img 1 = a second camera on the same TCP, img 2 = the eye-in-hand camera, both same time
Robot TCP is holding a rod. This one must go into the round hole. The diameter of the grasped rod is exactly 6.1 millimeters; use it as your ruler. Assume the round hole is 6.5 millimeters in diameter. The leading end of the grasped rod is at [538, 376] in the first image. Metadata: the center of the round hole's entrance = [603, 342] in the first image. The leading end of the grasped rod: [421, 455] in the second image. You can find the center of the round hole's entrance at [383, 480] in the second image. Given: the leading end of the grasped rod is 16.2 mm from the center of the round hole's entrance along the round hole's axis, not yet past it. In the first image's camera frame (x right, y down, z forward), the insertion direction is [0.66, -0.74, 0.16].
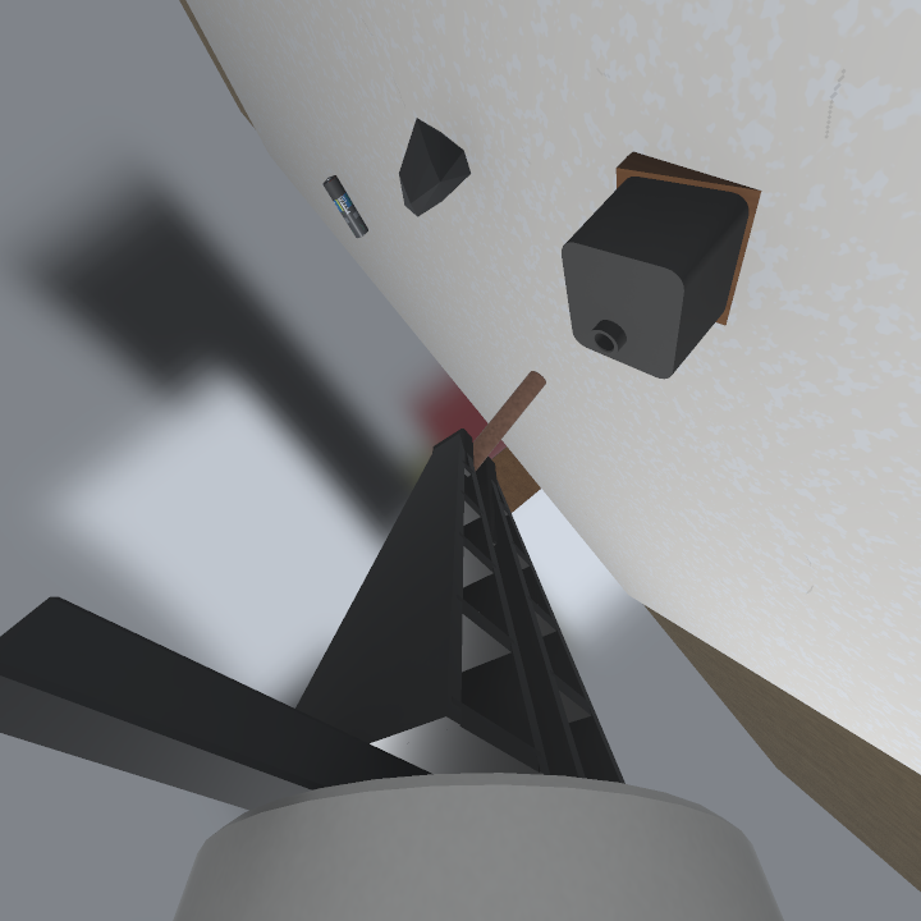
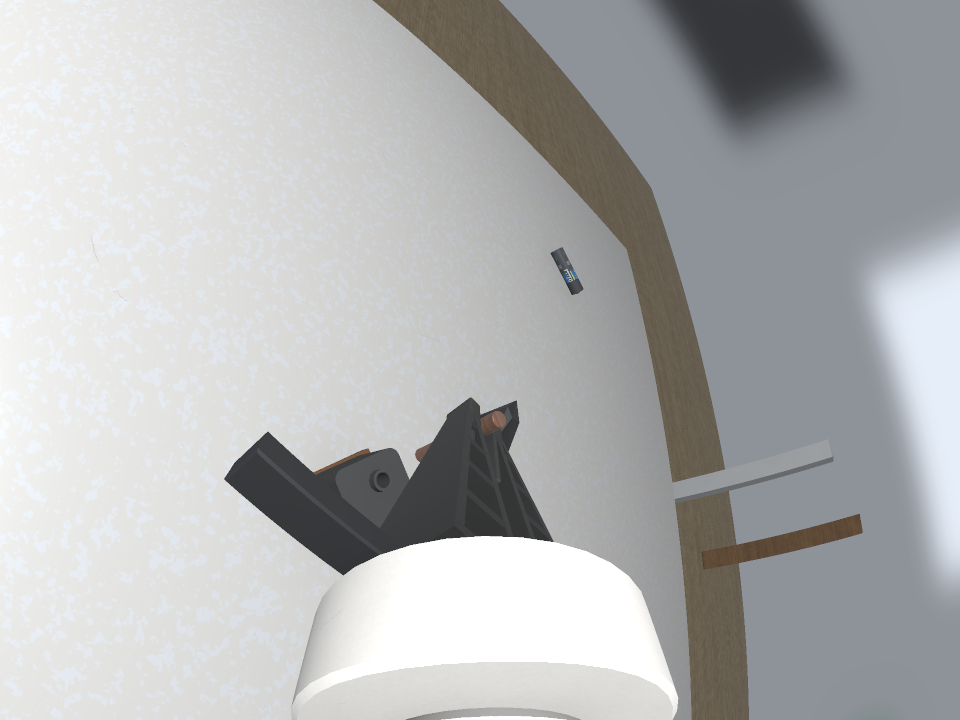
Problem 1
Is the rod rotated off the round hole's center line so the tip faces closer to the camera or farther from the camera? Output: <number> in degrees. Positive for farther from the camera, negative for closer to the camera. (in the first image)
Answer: -7

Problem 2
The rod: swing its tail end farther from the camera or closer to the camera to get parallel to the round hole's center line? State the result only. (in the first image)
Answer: Closer

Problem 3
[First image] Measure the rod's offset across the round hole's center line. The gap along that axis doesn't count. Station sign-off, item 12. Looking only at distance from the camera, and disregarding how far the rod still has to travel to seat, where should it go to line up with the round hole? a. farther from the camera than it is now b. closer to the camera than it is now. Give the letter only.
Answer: b

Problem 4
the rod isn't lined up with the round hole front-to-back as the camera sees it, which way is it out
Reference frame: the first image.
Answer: back, away from the camera
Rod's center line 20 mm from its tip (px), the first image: [498, 427]
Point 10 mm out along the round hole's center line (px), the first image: [582, 367]
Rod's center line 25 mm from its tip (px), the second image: [456, 439]
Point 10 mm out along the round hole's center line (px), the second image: [395, 478]
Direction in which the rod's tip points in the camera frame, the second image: [-0.61, 0.39, 0.69]
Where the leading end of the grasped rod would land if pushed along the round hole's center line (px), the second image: [400, 460]
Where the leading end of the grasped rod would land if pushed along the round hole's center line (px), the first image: [571, 339]

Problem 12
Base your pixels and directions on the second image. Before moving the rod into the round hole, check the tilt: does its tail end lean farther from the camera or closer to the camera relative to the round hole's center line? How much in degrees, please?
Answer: 1 degree closer
